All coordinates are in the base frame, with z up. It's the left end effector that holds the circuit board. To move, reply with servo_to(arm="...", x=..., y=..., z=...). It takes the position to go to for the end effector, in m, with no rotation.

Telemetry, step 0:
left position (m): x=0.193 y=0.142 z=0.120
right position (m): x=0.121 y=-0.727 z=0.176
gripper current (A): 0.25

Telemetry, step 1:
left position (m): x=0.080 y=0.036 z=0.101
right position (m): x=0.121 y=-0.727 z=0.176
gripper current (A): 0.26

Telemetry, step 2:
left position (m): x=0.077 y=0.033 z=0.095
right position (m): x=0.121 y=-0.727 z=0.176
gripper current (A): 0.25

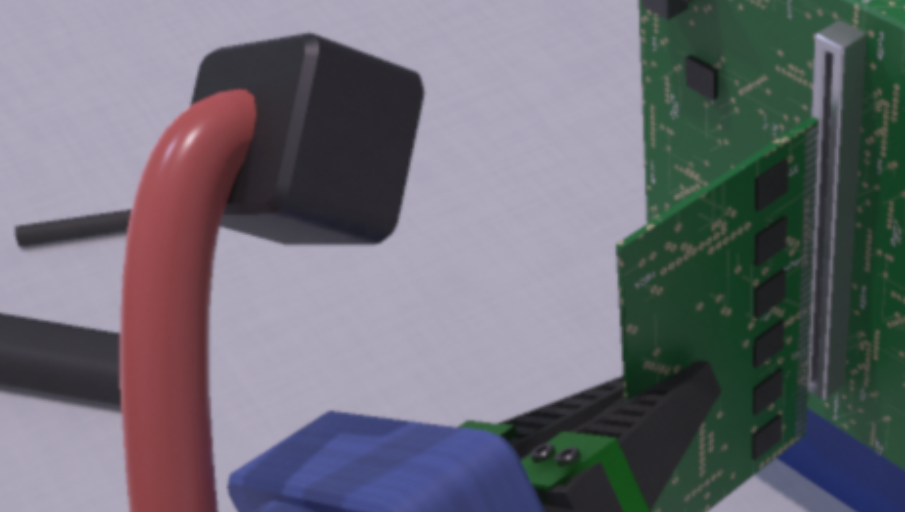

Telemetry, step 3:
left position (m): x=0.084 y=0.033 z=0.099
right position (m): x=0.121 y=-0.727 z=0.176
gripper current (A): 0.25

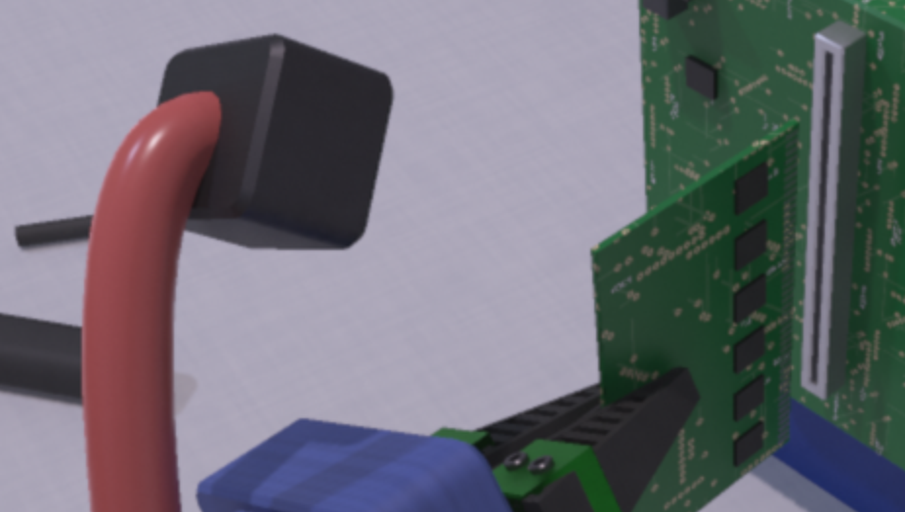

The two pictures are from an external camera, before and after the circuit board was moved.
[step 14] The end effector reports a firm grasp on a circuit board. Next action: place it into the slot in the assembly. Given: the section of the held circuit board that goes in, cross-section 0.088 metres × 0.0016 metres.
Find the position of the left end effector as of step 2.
x=0.077 y=0.033 z=0.095
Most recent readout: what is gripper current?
0.25 A
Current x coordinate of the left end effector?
0.084
